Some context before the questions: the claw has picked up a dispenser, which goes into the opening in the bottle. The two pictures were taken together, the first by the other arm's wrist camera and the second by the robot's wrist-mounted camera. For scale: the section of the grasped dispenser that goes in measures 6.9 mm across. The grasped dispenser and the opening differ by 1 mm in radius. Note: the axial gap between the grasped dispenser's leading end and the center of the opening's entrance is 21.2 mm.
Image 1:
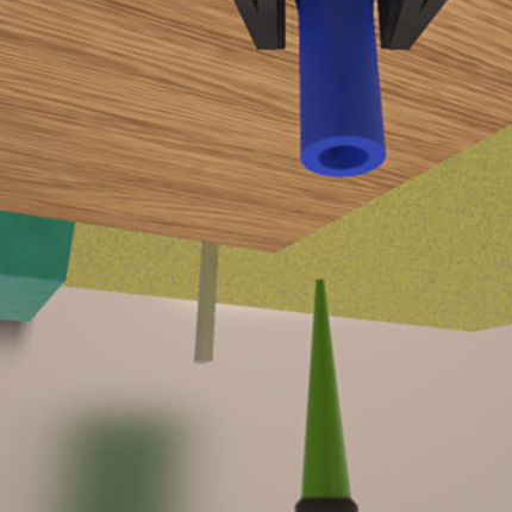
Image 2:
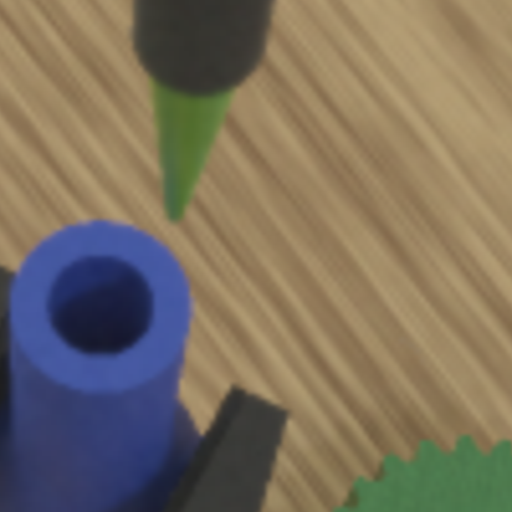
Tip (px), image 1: (320, 280)
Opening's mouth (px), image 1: (343, 157)
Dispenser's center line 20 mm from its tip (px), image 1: (323, 414)
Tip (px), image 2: (174, 214)
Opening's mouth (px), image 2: (100, 305)
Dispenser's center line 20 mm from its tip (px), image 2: (189, 107)
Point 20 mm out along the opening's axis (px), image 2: (106, 218)
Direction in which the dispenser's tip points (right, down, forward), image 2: [-0.01, 0.33, 0.94]
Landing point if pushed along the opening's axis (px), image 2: (161, 307)
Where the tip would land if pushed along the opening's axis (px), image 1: (316, 163)
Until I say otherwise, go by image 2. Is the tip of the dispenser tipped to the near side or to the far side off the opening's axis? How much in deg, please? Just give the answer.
0.0°
